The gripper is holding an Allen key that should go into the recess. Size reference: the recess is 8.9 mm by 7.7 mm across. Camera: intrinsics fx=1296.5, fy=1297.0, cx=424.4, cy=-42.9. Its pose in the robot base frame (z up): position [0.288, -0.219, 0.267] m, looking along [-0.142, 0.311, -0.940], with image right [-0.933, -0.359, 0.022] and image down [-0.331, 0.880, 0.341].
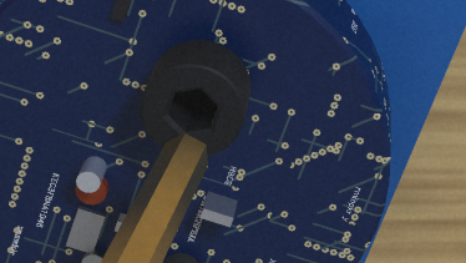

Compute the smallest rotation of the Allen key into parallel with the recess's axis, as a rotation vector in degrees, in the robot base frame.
[5, -5, 0]

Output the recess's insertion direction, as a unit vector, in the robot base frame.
[0.00, 0.00, -1.00]

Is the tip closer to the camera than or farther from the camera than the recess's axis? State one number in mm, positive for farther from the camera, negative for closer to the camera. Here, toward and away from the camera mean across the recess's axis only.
+3

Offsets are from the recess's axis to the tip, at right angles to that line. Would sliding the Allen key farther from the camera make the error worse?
Yes

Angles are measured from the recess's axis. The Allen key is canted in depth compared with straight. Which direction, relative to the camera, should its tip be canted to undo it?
Away from the camera

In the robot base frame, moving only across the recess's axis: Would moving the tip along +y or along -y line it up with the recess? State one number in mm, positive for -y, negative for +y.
+3

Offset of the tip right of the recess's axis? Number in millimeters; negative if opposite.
+1

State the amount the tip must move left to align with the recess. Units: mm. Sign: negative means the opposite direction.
+1

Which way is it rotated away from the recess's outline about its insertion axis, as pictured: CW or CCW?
CCW

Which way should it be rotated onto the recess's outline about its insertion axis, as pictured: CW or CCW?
CW

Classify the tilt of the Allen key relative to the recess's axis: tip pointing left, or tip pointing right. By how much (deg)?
right, 6 degrees

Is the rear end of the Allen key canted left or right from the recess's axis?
left

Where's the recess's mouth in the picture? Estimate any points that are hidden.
[192, 112]

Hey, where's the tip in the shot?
[187, 152]

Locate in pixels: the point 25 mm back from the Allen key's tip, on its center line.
[143, 239]

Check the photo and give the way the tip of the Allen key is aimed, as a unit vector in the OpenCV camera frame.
[0.10, -0.39, 0.92]

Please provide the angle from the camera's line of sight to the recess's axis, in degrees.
28 degrees

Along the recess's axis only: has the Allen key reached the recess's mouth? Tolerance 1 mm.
no

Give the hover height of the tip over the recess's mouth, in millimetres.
8 mm

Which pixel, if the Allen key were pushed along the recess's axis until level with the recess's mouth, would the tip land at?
[194, 129]
